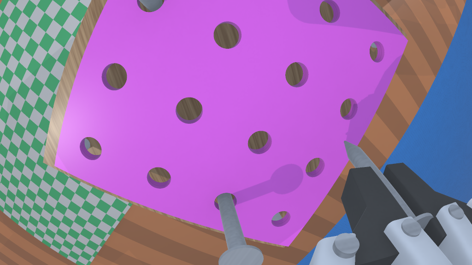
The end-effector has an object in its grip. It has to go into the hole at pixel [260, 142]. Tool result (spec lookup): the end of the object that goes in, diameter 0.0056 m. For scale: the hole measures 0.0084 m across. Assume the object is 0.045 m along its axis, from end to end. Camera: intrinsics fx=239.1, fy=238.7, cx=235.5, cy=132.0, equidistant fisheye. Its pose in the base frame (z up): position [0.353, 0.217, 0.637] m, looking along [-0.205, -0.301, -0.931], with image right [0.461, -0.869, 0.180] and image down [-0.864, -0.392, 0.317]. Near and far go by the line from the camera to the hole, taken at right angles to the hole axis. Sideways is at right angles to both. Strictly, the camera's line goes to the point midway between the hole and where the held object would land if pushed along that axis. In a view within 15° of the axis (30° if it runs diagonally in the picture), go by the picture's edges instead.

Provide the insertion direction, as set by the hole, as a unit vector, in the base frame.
[0.00, 0.00, -1.00]
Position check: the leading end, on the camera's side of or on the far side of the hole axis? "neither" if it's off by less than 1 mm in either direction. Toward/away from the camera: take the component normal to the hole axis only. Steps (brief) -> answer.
Leading end at (344, 141), hole at (260, 142)
Gap along the axis ≈ 4.6 mm
Pushed straight in, it lands at (338, 137)
Its miss has a component of 57.8 px away from the camera
Scale that way ≈ 2.34 px/mm
Offset = 57.8 / 2.34 = 24.7 mm
Answer: Far side
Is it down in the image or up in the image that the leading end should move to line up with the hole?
Down
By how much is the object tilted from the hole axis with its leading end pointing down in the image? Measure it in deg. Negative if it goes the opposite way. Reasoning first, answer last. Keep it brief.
Leading end at (344, 141)
10 mm back along its center line: (356, 156)
If it were straight, that would be at (361, 152)
The difference has a component of 5.9 px down in the image
At about 2.97 px/mm, that's 5.9 / 2.97 = 2.0 mm
Its tail end leans asin(2.0 / 10) = 12° that way, so its leading end points up in the image
Answer: -12
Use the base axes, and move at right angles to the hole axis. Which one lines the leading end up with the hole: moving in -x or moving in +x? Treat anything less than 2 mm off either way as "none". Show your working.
Move down in the image ≈ 19.1 mm, along [-0.98, 0.18, 0.00]
Move away from the camera ≈ -24.8 mm, along [-0.18, -0.98, 0.00]
x: 19.1 × -0.98 + -24.8 × -0.18 = -14.3 mm
Answer: -x
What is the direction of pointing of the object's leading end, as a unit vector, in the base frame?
[0.19, -0.05, -0.98]
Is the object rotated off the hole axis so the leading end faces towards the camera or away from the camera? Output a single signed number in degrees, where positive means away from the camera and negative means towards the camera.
1
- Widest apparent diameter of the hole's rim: 25 px
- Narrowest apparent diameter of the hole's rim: 22 px
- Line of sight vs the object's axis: 40°
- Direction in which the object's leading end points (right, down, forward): [-0.04, -0.46, 0.89]
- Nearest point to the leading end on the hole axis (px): (263, 147)
